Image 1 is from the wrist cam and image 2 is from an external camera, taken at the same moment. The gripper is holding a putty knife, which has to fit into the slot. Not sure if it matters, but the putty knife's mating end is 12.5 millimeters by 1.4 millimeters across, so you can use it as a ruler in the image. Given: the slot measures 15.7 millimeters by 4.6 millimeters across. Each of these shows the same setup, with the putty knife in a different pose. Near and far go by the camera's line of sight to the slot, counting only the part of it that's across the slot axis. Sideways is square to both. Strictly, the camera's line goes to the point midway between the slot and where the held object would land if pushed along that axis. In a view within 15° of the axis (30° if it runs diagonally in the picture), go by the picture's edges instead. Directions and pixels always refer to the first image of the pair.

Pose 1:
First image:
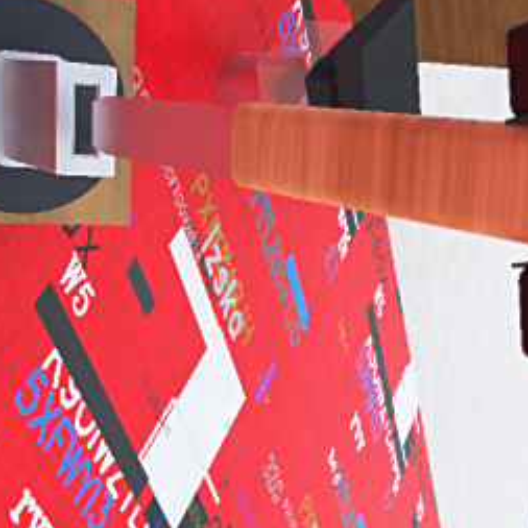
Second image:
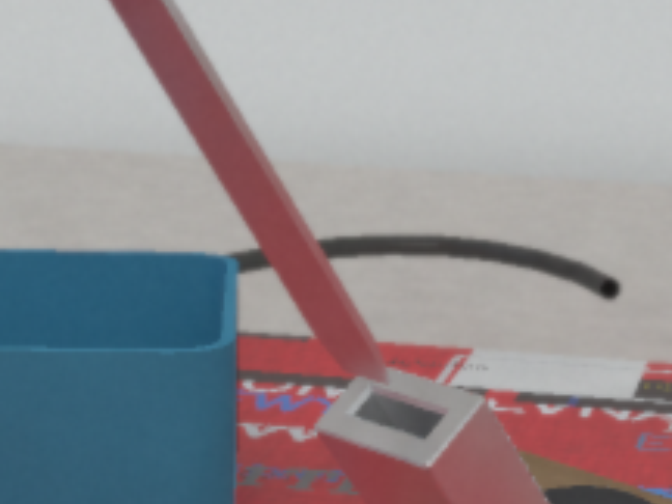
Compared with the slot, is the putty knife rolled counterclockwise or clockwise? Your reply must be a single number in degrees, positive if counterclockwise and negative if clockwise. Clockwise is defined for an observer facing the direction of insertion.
0

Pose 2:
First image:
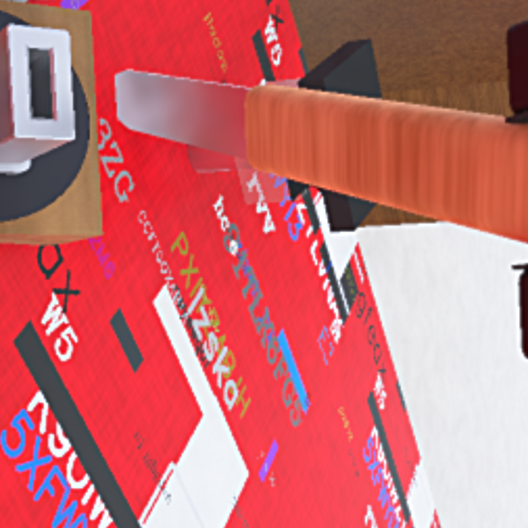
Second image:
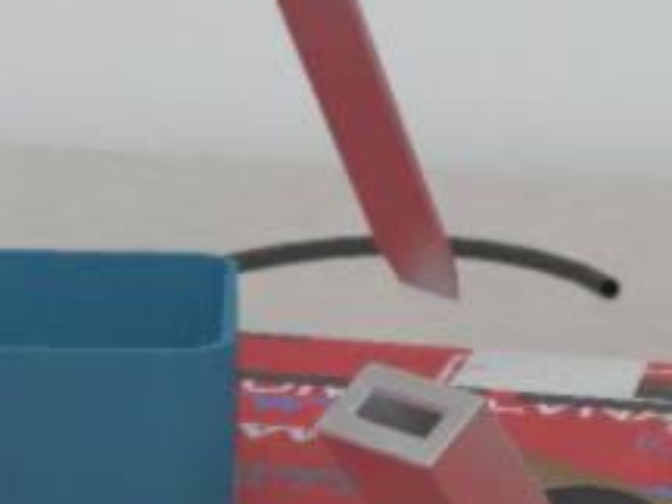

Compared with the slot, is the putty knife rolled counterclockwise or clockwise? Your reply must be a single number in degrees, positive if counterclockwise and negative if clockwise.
6

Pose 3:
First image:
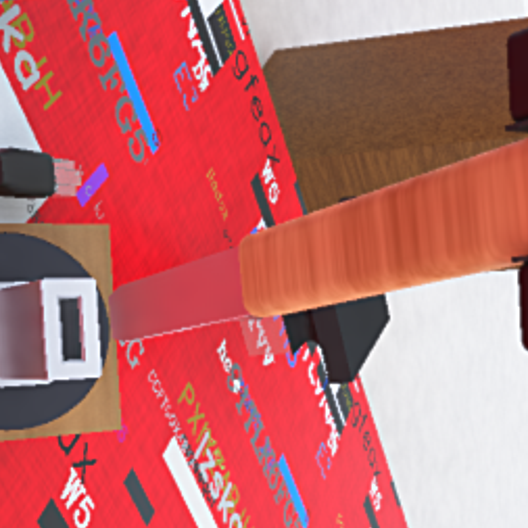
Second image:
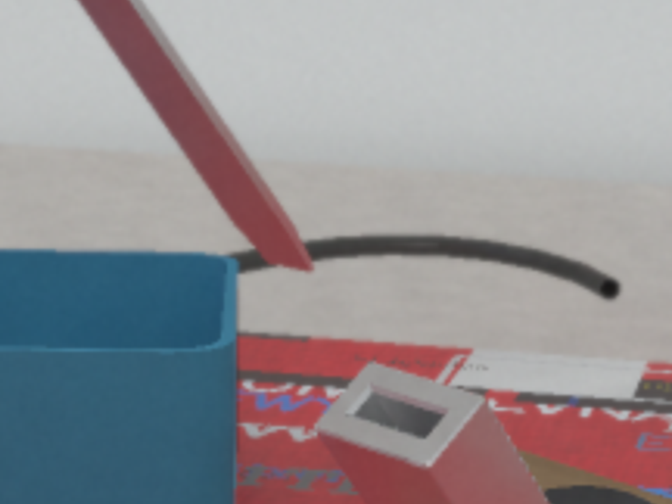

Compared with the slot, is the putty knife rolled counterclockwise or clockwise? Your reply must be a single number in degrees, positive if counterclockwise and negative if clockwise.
0

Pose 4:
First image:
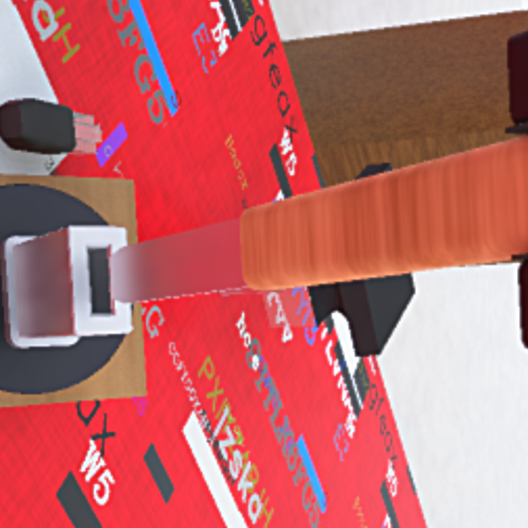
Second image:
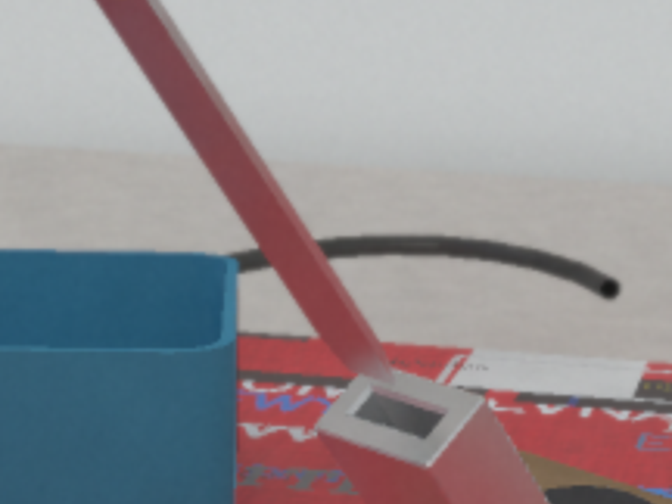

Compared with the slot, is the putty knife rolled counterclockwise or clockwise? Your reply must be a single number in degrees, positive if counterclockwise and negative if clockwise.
0

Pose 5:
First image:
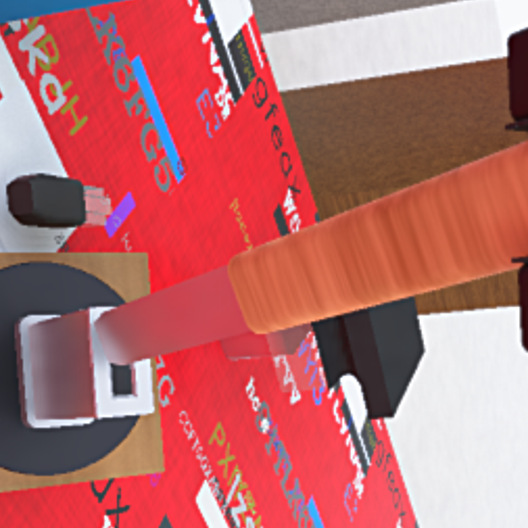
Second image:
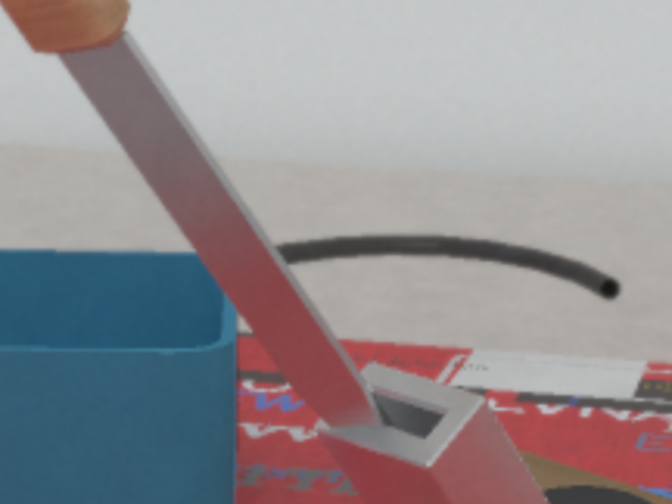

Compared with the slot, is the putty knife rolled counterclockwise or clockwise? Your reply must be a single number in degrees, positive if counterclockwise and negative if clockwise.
16
